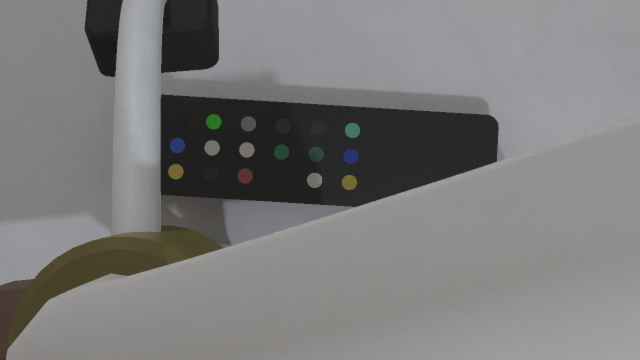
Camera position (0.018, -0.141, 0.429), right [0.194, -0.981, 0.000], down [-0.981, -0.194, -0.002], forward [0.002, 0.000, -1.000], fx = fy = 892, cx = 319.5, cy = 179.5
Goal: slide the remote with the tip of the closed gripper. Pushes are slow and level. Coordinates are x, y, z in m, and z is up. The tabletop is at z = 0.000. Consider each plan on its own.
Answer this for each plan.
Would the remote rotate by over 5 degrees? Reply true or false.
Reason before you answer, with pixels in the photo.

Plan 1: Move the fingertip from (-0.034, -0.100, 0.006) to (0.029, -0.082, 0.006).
Center of mass: (307, 154)
Path: (214, 273) to (201, 134)
Looking along the push, its line passes 0.050 m left of the center of mass.
Pushing on the left turns it clockwise.
Answer: true

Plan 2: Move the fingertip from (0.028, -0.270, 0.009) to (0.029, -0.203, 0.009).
Center of mass: (307, 154)
Path: (592, 213) to (453, 184)
The line of the push goes through the center of mass.
That leaves almost no lever to turn it.
Answer: false

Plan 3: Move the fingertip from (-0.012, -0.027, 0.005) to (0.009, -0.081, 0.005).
Center of mass: (307, 154)
Path: (71, 196) to (192, 175)
The line of the push goes through the center of mass.
That leaves almost no lever to turn it.
Answer: false
